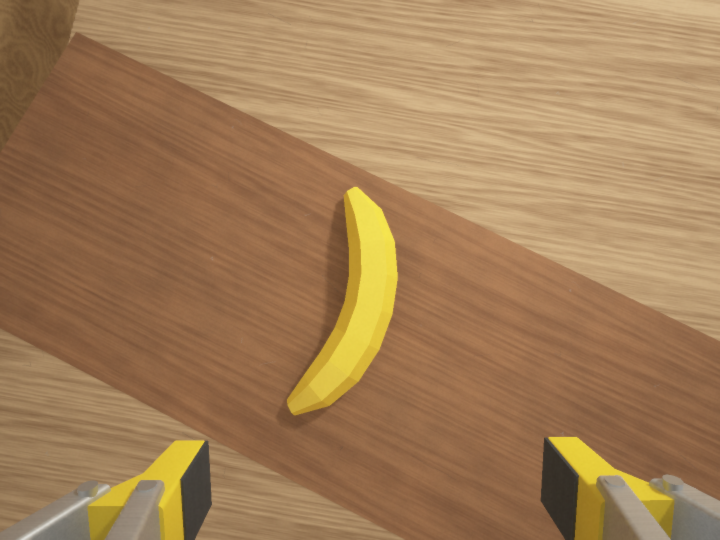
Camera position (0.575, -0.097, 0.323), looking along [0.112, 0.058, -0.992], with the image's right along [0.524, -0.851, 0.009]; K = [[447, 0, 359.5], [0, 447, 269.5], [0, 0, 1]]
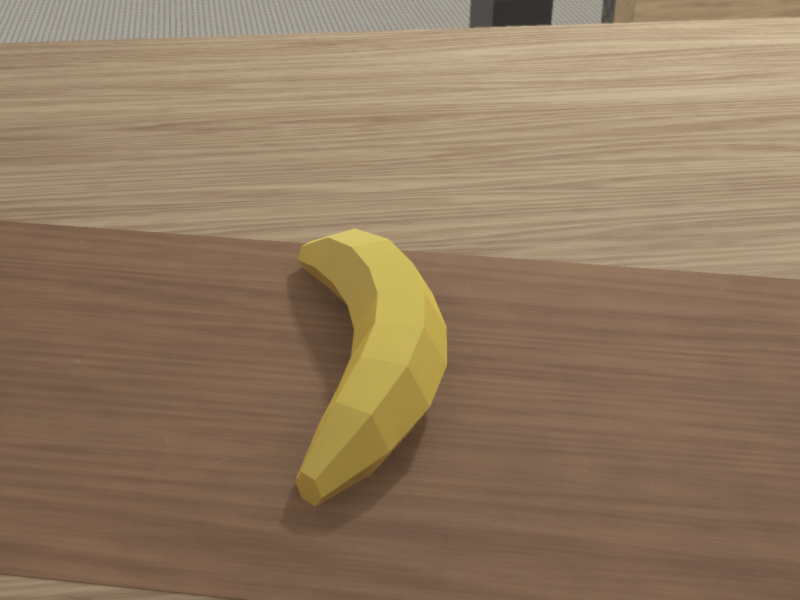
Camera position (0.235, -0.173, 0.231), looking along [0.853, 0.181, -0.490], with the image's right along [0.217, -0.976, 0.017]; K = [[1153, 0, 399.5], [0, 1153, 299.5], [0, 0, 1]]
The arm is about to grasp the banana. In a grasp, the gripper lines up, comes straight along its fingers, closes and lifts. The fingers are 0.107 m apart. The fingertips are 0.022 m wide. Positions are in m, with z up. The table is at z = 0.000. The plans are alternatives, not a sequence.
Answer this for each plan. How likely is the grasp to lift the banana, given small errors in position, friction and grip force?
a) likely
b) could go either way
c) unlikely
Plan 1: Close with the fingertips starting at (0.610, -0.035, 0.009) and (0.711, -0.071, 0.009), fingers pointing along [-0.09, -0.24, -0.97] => c
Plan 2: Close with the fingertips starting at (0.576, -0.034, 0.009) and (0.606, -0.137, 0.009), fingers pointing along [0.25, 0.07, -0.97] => a
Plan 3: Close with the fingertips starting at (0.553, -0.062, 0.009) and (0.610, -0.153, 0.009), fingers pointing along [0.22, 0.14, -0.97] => a
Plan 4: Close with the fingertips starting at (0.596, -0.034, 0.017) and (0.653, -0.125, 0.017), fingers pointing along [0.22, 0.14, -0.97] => b
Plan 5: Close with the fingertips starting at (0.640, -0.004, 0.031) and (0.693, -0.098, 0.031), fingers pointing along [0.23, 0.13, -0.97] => c
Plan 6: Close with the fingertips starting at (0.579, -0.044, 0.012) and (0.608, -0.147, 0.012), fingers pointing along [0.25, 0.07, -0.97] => a
